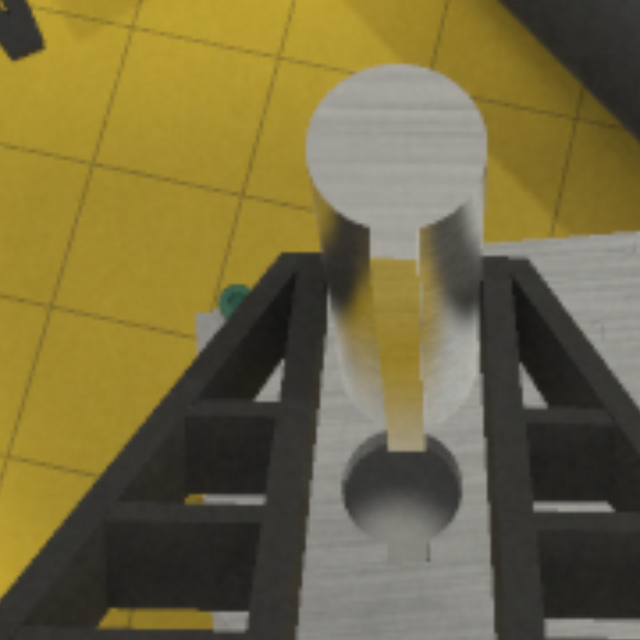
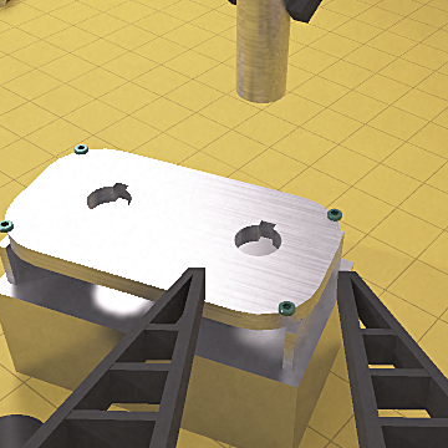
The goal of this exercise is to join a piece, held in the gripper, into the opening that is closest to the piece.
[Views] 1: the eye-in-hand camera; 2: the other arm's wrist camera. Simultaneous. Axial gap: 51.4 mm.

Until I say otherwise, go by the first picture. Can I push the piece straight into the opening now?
No. Roll the piece 6 deg counterclockwise, as seen from its back end. Then slide it straight in.
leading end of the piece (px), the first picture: (408, 363)
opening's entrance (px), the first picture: (402, 486)
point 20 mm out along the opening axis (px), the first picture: (403, 446)
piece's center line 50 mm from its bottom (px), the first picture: (396, 150)
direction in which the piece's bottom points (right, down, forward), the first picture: [0.02, 0.33, 0.94]
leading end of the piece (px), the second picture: (260, 89)
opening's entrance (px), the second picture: (257, 240)
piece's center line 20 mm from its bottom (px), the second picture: (263, 15)
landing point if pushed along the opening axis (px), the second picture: (257, 240)
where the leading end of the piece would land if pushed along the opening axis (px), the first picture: (404, 485)

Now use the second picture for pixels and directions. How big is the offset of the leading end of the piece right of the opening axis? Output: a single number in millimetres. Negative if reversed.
-0.3
